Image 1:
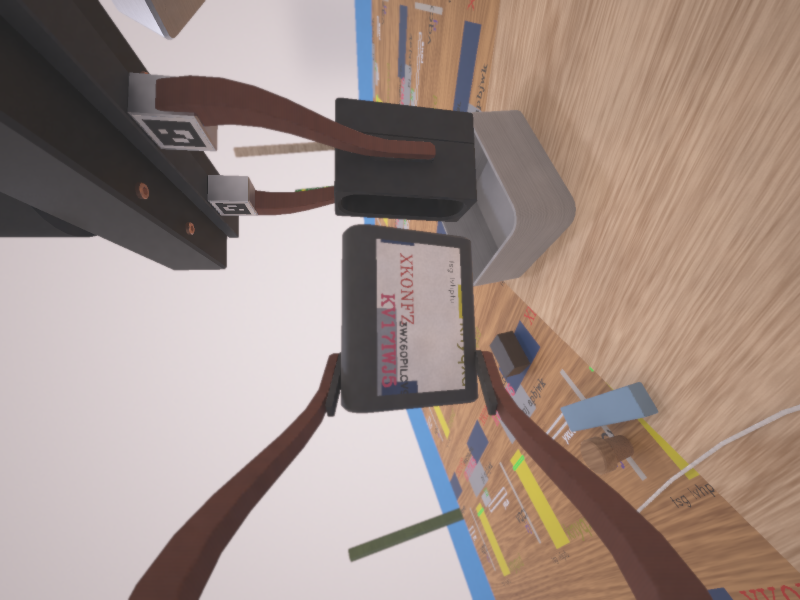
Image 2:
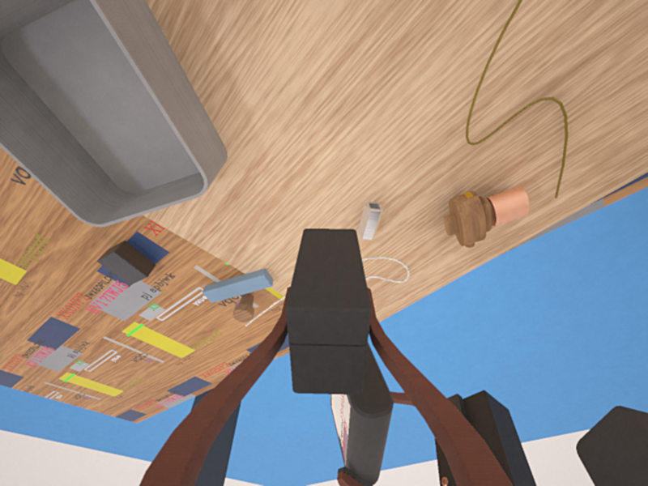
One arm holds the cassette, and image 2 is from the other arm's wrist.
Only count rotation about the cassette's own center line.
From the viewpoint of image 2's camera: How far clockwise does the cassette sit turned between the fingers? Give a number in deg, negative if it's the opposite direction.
-25
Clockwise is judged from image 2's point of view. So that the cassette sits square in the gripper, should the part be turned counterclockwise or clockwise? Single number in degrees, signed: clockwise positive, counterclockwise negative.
25
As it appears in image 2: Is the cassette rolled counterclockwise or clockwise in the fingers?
counterclockwise
